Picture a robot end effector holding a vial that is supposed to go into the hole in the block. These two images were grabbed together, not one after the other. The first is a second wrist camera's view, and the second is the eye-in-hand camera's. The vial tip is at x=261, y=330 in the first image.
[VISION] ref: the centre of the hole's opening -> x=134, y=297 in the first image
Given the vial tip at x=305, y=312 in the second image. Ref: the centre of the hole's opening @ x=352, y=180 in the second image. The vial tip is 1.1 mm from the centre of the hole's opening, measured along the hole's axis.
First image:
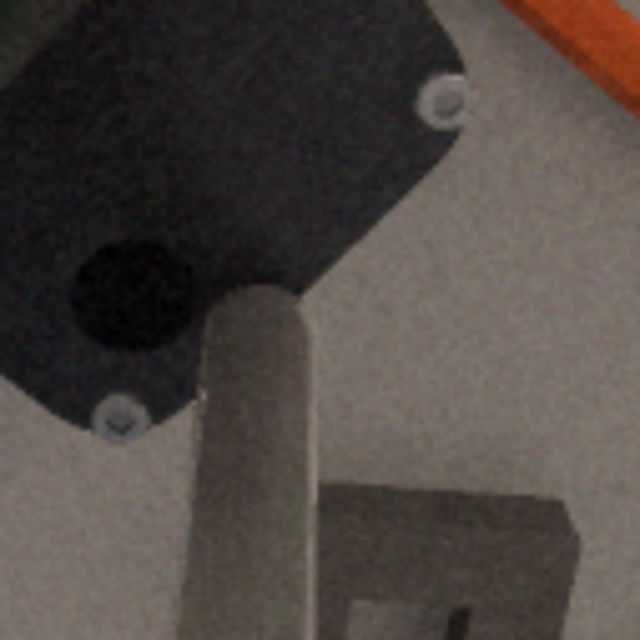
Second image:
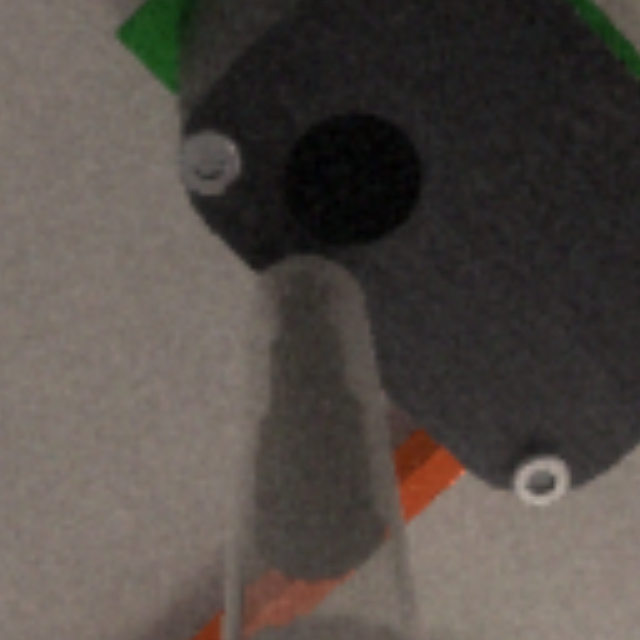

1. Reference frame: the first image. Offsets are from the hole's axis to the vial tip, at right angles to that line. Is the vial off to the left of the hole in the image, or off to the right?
It's off to the right.
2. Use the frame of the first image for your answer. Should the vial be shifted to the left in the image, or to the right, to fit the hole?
It should be shifted to the left.
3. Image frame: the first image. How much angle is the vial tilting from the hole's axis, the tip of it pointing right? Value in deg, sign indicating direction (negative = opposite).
8
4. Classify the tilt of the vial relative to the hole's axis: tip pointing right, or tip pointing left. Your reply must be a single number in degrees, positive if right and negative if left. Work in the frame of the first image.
8
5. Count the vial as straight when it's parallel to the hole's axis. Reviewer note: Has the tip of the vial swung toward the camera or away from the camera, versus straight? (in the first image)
The tip has swung 3° toward the camera.
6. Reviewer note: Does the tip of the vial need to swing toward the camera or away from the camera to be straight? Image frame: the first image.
The tip needs to swing 3° away from the camera.
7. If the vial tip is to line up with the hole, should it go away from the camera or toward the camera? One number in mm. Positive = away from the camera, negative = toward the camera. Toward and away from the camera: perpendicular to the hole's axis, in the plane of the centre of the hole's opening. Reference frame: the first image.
-6.2
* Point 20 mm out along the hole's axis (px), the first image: x=140, y=377
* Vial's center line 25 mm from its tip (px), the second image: x=309, y=382
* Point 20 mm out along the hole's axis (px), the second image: x=373, y=249
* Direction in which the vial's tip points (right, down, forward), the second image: [0.04, -0.30, 0.95]
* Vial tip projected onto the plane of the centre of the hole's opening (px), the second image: x=304, y=308
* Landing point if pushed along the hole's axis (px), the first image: x=261, y=326
